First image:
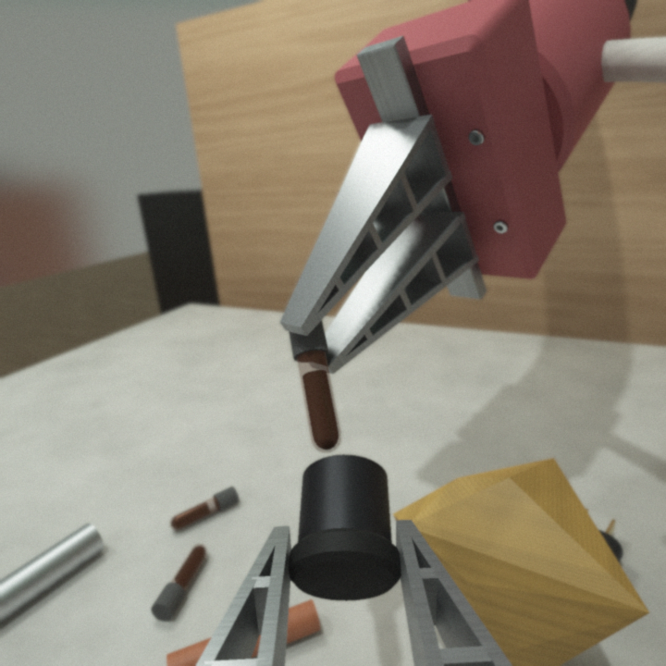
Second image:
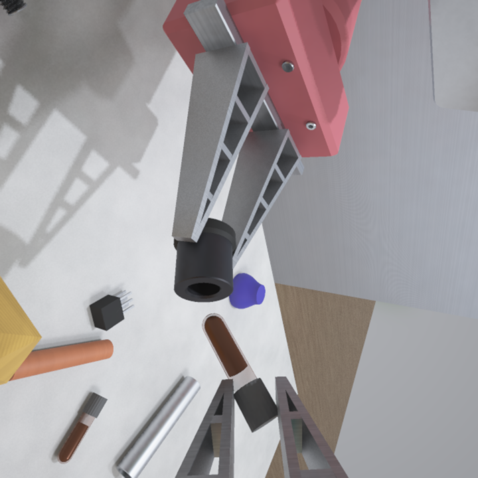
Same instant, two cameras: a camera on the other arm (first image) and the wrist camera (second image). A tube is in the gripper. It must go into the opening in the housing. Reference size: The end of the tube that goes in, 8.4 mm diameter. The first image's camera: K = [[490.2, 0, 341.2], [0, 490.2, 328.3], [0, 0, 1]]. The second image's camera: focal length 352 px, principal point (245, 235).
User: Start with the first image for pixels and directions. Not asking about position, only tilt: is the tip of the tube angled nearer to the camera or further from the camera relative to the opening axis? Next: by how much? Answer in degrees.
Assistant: further, 25°
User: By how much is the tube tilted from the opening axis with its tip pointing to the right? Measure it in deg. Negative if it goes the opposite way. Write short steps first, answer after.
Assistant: Tip at (329, 452)
30 mm back along its center line: (309, 349)
If it were straight, that would be at (331, 370)
The difference has a component of 20.8 px to the left
At about 3.3 px/mm, that's 20.8 / 3.3 = 6.3 mm
Its back end leans asin(6.3 / 30) = 12° that way, so its tip points to the right
=> 12
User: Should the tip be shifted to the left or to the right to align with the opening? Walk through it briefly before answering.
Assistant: Tip at (329, 452), opening at (345, 477)
Gap along the axis ≈ 7.9 mm
Pushed straight in, it lands at (328, 478)
Its miss has a component of 16.8 px to the left
Scale that way ≈ 3.91 px/mm
Offset = 16.8 / 3.91 = 4.3 mm
=> right
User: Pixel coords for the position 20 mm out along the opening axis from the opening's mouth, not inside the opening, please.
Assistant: (345, 415)
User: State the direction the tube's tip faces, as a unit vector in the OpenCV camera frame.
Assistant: [0.20, 0.90, -0.38]
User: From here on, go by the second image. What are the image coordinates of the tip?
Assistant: (208, 315)
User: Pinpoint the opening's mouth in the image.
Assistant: (203, 291)
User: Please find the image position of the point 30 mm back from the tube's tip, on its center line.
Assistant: (250, 392)
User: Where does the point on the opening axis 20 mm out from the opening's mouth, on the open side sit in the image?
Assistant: (202, 345)
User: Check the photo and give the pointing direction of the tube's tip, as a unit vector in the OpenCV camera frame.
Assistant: [-0.50, -0.72, 0.49]
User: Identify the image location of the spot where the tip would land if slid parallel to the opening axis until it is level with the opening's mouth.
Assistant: (208, 295)
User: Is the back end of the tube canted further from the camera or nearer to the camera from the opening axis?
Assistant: nearer
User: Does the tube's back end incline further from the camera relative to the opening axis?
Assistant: no
